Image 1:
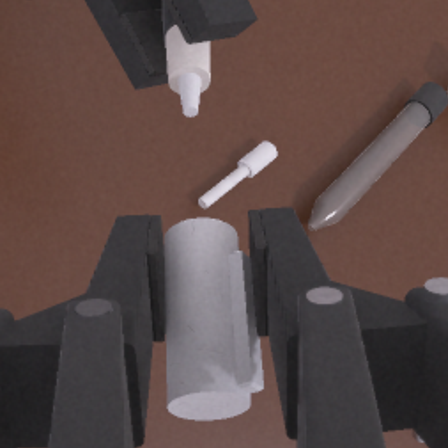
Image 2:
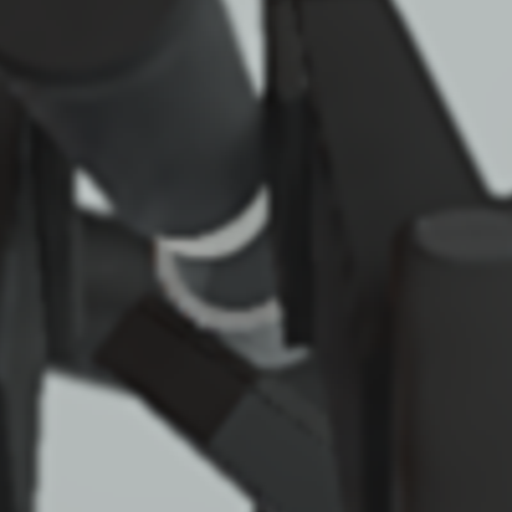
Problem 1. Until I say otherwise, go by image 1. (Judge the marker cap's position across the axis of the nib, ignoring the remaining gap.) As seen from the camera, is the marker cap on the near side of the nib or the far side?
far
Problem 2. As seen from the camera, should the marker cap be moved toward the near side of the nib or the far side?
near
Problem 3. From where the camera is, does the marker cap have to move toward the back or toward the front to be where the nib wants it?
front
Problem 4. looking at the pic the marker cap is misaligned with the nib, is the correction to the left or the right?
to the left
